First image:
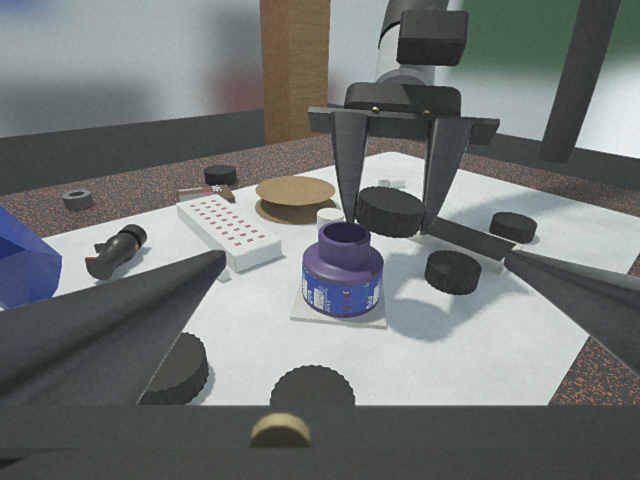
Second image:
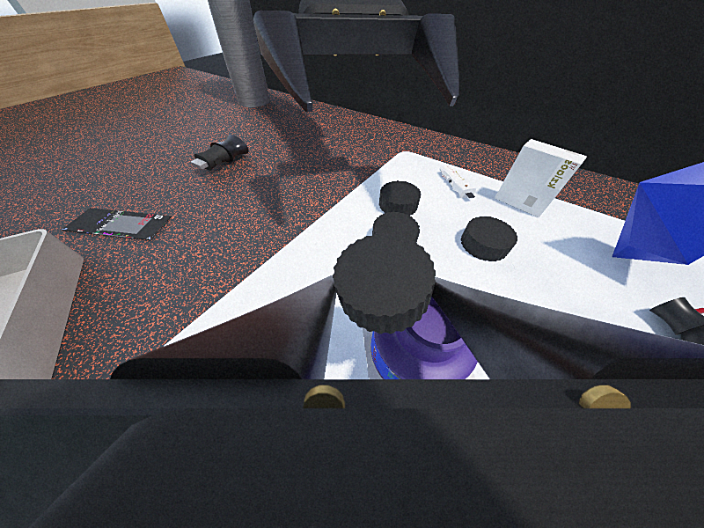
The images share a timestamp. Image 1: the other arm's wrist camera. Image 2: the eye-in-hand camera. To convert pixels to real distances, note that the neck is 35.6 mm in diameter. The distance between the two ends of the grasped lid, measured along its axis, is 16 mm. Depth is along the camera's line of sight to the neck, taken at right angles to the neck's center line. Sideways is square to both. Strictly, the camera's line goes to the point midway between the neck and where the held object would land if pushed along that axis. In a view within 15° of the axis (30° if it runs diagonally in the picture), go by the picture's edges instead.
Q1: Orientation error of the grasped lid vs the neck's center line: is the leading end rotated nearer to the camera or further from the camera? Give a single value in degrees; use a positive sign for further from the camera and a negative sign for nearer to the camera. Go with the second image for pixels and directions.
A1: +4

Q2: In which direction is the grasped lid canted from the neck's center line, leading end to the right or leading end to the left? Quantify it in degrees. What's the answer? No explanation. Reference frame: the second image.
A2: 6° right

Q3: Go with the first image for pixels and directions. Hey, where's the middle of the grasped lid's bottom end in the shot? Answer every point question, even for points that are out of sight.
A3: (386, 222)

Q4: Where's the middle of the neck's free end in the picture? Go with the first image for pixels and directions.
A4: (344, 232)

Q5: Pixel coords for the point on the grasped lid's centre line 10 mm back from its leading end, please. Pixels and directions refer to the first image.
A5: (390, 207)

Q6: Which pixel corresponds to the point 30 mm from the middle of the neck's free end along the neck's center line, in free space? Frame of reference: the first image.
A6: (347, 190)

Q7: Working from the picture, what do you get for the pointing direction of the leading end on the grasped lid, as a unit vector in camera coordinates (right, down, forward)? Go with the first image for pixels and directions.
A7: [-0.16, 0.87, 0.48]

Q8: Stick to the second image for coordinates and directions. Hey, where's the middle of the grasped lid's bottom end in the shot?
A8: (383, 290)

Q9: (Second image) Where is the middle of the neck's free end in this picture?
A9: (436, 314)

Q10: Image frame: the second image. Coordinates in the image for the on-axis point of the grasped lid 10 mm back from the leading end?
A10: (383, 277)

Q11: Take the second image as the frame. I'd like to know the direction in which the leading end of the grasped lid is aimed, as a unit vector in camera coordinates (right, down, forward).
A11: [0.13, 0.61, 0.78]

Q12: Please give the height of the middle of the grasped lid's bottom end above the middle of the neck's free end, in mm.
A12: 13.4

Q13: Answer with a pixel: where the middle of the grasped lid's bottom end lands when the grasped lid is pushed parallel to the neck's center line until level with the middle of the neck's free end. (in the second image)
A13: (380, 304)

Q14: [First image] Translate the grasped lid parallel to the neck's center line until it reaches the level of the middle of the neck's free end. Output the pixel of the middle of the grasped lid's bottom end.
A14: (383, 240)

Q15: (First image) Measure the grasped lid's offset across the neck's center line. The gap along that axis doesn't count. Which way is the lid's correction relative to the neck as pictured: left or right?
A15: Left

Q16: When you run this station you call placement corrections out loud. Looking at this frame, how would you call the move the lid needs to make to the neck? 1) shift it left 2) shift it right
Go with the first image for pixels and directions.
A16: 1

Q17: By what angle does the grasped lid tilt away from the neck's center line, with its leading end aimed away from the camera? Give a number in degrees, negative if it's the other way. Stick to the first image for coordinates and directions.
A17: 0

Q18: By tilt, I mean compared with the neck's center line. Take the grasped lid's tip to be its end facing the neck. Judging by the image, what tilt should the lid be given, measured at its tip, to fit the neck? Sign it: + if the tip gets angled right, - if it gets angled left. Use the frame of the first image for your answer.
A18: 7°

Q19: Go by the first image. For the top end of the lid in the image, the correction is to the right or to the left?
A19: left
